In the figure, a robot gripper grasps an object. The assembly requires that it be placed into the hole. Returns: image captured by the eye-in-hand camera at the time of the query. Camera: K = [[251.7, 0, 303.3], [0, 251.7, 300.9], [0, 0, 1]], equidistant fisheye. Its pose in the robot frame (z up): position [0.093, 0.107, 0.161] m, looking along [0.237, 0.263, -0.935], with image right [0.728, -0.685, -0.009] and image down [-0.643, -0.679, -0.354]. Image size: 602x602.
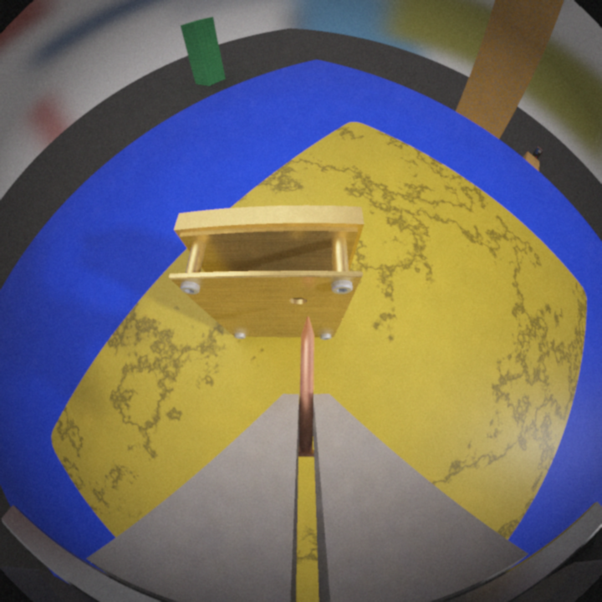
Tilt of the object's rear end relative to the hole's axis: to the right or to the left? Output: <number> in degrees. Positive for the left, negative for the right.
1
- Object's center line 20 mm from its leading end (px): (307, 373)
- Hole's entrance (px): (298, 300)
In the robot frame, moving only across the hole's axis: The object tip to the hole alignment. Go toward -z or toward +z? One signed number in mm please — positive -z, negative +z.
-1.3
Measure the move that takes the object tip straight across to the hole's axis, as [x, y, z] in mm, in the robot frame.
[-2.5, 2.3, 1.3]
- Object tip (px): (307, 316)
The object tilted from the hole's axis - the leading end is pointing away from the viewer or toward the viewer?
Away
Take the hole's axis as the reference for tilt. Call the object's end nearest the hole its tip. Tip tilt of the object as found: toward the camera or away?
As found, the tip is tilted 4° away from the camera.
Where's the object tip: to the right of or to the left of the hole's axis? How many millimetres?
3.4 mm right
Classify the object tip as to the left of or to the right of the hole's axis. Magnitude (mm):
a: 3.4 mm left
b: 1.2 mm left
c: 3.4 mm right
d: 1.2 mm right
c
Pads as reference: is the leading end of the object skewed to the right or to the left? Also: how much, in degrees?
1 degree right
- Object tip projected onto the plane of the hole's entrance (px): (307, 302)
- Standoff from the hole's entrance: 5.5 mm
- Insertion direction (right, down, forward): [0.00, -0.94, 0.35]
